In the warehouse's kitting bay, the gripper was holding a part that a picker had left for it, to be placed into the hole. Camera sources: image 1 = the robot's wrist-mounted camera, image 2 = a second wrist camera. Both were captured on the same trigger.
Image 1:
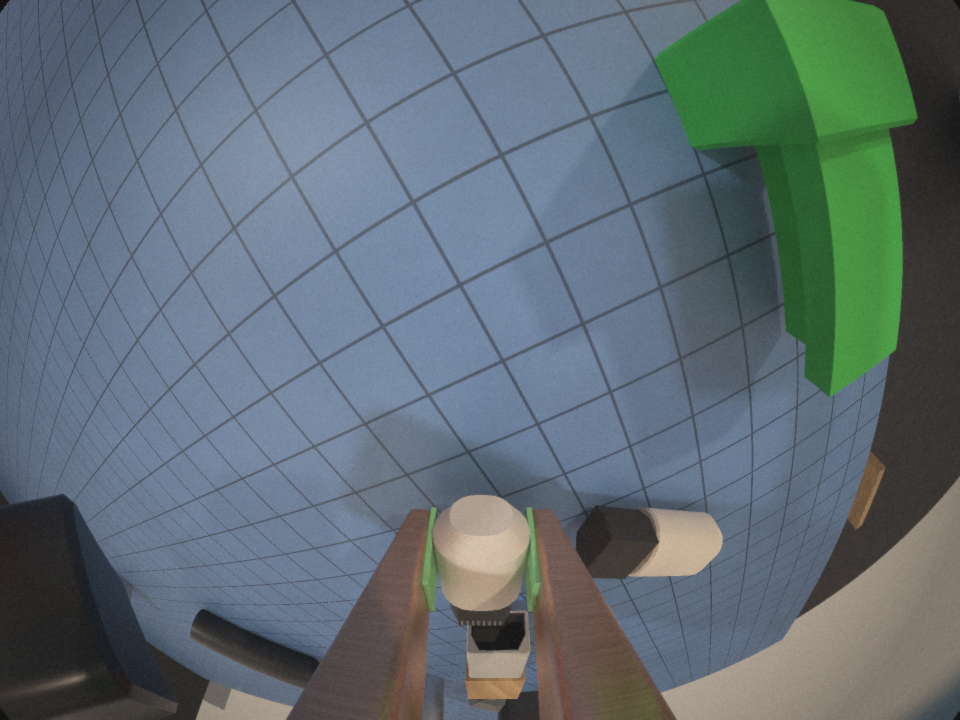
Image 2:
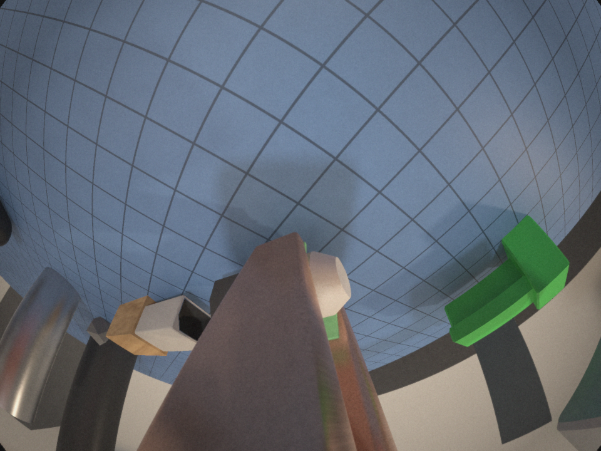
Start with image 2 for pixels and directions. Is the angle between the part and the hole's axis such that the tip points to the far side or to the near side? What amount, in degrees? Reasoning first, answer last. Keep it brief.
If it were straight, the part would be seen about 50° from end-on
It's seen about 49° from end-on
Its rear end leans 50 - 49 = 1° to the near side, so its tip points to the far side
So: 1° to the far side
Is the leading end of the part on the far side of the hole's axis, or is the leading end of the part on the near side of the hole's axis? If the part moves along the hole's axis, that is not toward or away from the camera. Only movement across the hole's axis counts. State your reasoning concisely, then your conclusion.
Image 2: tip at [226, 309], hole at [194, 322]
Image 1: tip at [481, 605], hole at [498, 631]
Let g be the gap along the axis, d the offset away from image 2's camera, and s the offset downward in image 2
s ≈ -2.7 mm
In image 2 it looks 12.6 mm out along the axis: 0.66 g + 0.75 d + 0.01 s = 12.6
In image 1 it looks -5.7 mm across the axis (right is positive): 0.72 d + 0.69 s = -5.7
Solving: g = 25.2 mm, d = -5.3 mm
So: Near side
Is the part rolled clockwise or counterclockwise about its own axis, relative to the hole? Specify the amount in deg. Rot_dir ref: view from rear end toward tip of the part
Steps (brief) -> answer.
Across its tip, its midline runs from [222, 325] to [229, 293]
Matched to the hole, that would run from [222, 325] to [229, 294]
So it's rolled about 1° counterclockwise
So: 1° counterclockwise
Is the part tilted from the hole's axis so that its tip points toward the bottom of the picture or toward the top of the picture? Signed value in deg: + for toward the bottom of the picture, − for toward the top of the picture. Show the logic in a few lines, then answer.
Tip at [226, 309]
30 mm back along its center line: [298, 291]
If it were straight, that would be at [298, 289]
The difference has a component of 1.3 px toward the bottom of the picture
At about 3.21 px/mm, that's 1.3 / 3.21 = 0.4 mm
Its rear end leans asin(0.4 / 30) = 1° that way, so its tip points toward the top of the picture
So: -1
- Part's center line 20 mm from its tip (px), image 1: [481, 573]
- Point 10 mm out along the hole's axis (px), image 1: [499, 620]
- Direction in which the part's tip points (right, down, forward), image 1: [0.00, 0.89, 0.45]
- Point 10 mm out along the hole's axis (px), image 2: [209, 319]
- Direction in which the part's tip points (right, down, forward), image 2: [-0.89, 0.35, 0.29]
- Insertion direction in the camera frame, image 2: [-0.89, 0.36, 0.27]
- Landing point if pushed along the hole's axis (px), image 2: [184, 318]
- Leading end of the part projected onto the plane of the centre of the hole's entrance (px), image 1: [481, 634]
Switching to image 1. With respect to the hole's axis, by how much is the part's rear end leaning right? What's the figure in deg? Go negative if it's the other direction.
0
